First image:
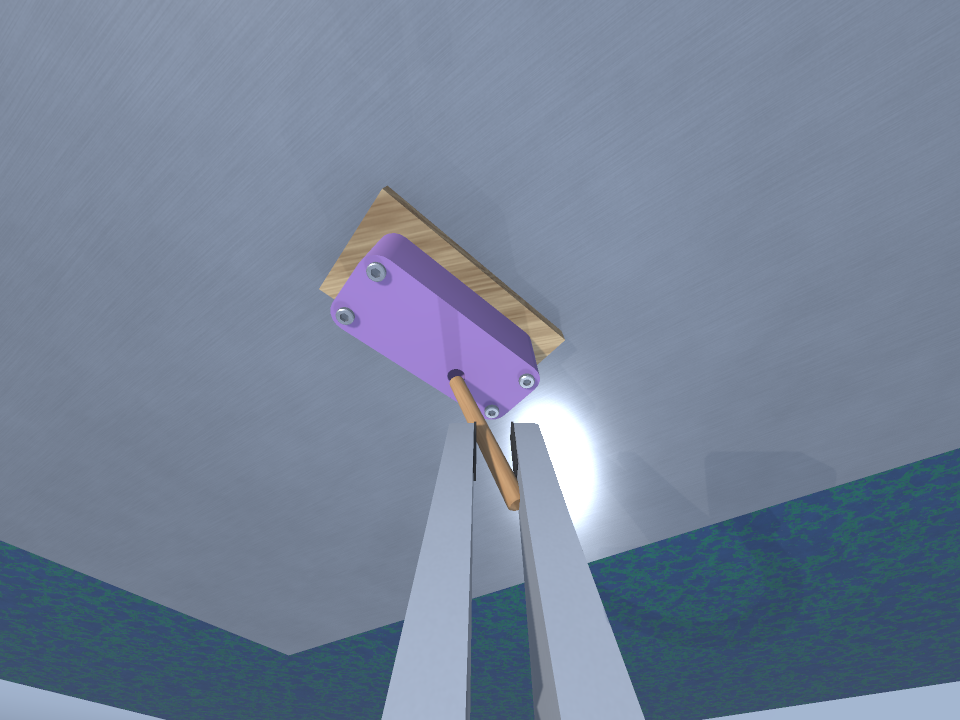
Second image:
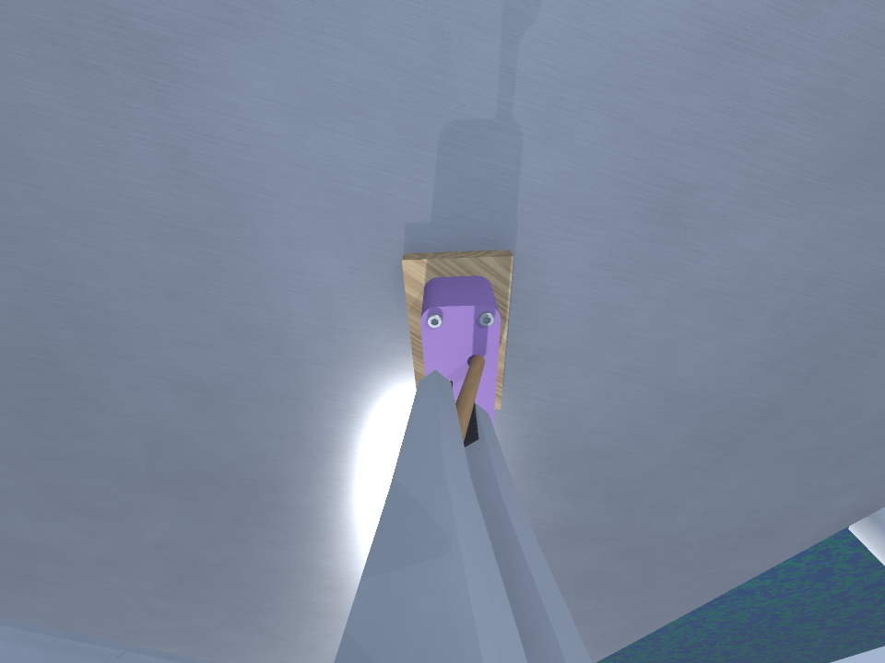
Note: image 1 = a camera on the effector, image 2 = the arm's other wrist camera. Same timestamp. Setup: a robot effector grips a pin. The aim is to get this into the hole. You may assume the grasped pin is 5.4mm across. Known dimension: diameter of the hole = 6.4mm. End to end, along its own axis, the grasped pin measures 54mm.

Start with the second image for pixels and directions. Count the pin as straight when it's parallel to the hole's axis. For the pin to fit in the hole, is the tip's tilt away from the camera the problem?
Yes
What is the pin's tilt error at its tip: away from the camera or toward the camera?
The tip is off by 17° away from the camera.
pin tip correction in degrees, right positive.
-10
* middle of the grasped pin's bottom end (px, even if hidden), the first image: [456, 381]
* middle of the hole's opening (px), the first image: [456, 376]
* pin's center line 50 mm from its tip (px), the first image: [512, 492]
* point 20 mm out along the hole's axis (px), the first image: [452, 413]
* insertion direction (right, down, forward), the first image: [0.00, -0.55, 0.84]
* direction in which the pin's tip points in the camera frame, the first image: [-0.34, -0.52, 0.79]
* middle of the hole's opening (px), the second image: [475, 361]
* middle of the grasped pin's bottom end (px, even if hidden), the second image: [478, 360]
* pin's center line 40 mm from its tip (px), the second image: [461, 413]
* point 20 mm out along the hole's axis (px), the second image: [479, 396]
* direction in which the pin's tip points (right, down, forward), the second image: [0.23, -0.30, 0.93]
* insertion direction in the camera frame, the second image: [0.00, -0.55, 0.84]
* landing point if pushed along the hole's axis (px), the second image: [478, 359]
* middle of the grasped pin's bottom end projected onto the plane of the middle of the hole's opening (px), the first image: [456, 380]
